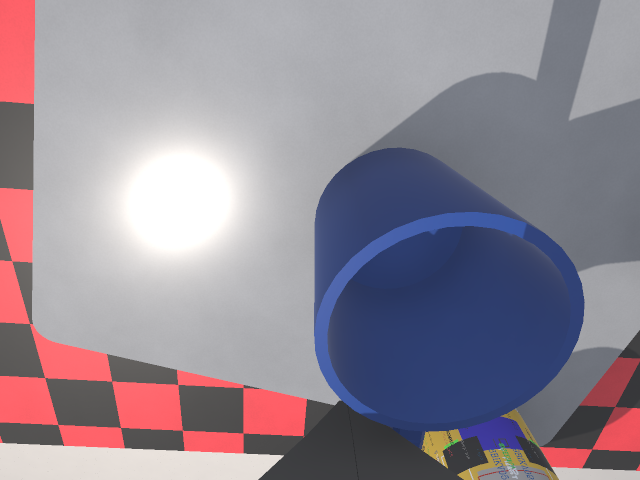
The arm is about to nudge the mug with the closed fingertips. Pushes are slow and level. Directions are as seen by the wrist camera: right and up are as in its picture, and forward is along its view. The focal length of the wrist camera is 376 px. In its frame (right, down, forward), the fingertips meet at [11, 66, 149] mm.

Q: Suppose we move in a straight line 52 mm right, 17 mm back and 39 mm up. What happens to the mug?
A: It slides, and turns counterclockwise by about 55° (seen from above).
